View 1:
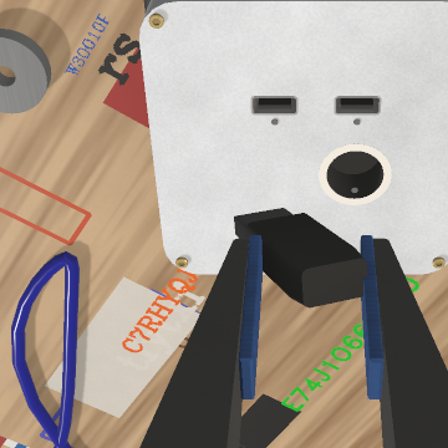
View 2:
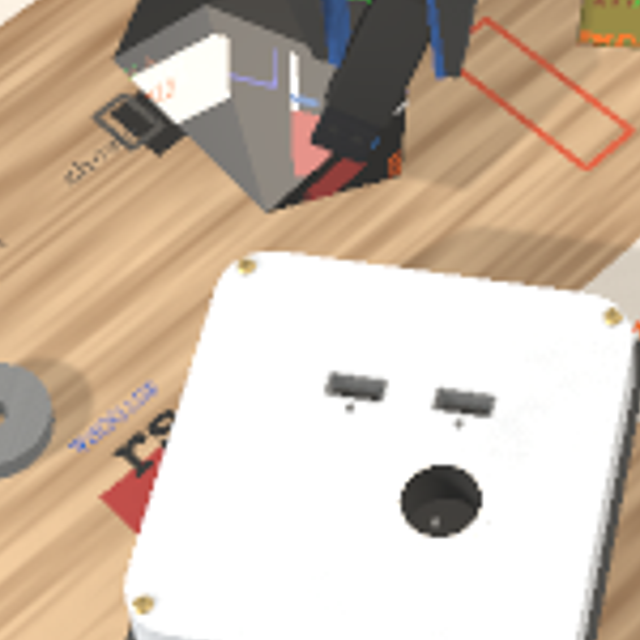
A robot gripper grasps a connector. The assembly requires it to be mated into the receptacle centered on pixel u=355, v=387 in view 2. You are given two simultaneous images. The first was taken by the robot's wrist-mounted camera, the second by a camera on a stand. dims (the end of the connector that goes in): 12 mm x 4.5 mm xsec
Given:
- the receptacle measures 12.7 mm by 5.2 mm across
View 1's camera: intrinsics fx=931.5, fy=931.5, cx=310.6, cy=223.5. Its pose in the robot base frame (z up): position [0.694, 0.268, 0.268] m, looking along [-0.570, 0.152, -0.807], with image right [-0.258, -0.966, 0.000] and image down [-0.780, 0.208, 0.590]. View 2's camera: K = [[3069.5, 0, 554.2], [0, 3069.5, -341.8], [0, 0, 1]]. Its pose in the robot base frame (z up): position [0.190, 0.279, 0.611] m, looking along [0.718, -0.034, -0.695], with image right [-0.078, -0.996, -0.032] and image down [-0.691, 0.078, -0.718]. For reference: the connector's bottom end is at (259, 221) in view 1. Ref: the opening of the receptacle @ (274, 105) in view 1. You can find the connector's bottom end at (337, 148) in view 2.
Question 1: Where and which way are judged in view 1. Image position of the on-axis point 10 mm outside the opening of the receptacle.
(273, 122)
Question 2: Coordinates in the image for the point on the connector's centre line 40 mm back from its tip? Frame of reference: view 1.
(328, 277)
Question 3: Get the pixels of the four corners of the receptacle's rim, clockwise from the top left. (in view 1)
(252, 97), (295, 97), (296, 113), (253, 113)
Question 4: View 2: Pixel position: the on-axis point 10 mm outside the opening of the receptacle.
(352, 362)
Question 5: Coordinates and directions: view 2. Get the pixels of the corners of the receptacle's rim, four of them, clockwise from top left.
(330, 373), (386, 381), (381, 401), (325, 393)
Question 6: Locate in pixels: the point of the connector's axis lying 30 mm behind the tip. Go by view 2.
(390, 39)
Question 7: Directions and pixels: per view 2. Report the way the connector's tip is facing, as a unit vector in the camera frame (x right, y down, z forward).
[-0.39, 0.81, 0.44]
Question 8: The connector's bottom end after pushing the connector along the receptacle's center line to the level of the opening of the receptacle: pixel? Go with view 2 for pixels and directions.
(363, 345)
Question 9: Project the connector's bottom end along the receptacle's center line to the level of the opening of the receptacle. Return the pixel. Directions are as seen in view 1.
(271, 72)
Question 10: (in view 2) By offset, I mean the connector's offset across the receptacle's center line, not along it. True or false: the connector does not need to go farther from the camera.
True
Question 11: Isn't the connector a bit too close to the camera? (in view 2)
No
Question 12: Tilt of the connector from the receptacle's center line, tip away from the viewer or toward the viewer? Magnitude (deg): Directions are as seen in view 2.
Toward, 11.0°
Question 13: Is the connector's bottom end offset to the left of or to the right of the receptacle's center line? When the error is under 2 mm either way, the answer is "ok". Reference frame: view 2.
Right
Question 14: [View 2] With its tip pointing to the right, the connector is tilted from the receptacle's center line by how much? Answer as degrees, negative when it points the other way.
-26.9
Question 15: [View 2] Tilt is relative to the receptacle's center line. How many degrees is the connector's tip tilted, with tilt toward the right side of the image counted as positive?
-26.9°
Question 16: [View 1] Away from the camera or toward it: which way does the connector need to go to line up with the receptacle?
away
